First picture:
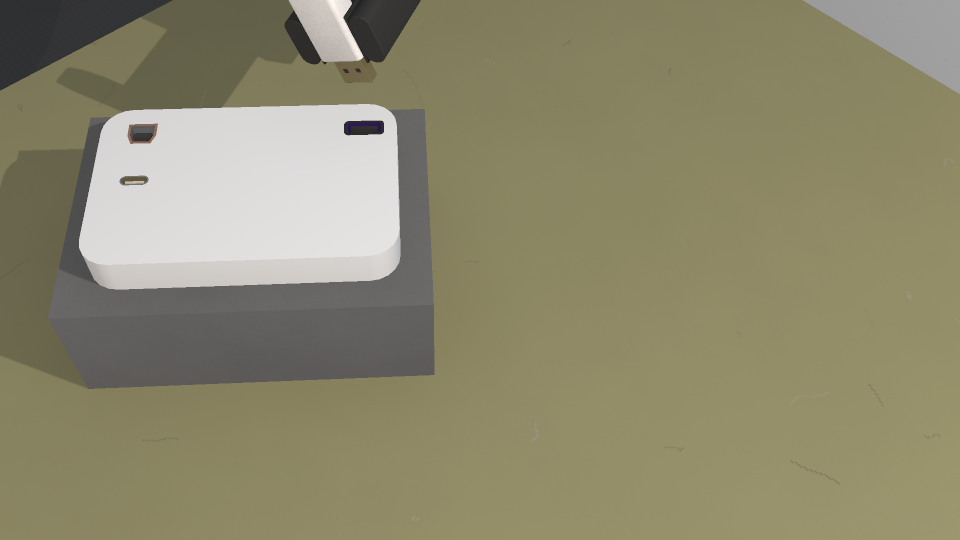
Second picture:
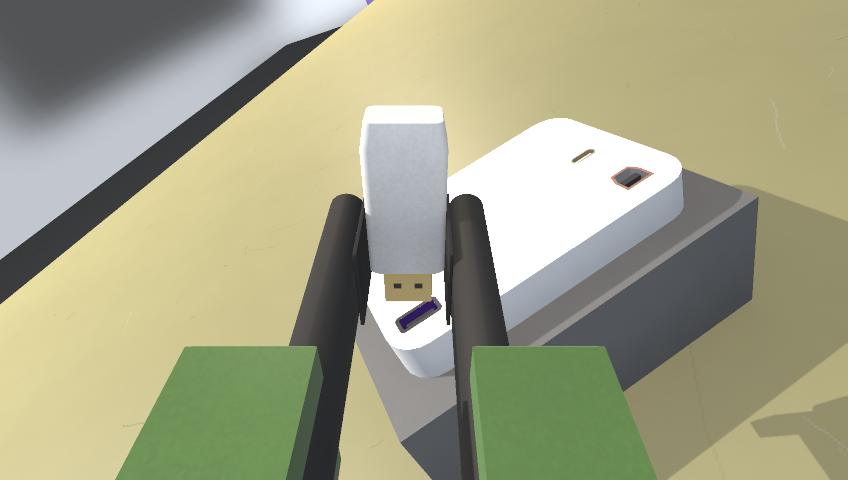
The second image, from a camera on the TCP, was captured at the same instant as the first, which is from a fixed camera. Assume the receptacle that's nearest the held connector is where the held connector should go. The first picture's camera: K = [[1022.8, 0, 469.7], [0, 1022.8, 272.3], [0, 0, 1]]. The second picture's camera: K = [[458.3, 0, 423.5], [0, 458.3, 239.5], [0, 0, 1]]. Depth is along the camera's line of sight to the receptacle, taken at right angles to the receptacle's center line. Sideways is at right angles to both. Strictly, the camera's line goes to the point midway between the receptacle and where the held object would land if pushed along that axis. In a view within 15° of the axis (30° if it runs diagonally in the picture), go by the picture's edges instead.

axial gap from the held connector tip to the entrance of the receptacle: 15.8 mm
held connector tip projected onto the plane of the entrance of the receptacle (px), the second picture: (430, 332)
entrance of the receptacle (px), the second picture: (418, 314)
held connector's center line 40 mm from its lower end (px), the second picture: (404, 158)
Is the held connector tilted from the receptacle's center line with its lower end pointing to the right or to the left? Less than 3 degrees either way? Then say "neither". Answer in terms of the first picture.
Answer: right
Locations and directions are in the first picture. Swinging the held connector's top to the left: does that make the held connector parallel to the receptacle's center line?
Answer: no
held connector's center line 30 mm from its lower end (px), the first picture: (325, 10)
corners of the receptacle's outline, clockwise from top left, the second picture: (398, 320), (432, 298), (438, 307), (403, 330)
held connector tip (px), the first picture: (361, 78)
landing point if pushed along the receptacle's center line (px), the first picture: (363, 110)
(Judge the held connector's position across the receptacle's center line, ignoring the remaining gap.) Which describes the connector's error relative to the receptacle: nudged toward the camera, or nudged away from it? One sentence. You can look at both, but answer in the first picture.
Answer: It's nudged away from the camera.
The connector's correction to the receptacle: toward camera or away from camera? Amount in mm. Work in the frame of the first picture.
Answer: Toward camera, 9.0 mm.
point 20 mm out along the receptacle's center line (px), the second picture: (390, 268)
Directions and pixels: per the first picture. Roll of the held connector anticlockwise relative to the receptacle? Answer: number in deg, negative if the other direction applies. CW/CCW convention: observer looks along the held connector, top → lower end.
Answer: -25
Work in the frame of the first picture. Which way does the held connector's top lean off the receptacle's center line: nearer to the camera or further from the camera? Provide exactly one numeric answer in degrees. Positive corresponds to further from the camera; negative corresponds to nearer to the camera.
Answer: 10
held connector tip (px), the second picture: (408, 295)
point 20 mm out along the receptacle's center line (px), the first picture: (360, 88)
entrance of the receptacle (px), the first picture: (364, 127)
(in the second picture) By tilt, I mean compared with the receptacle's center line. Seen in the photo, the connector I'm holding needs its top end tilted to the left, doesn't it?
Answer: Yes
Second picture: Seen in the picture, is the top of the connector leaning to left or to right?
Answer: right
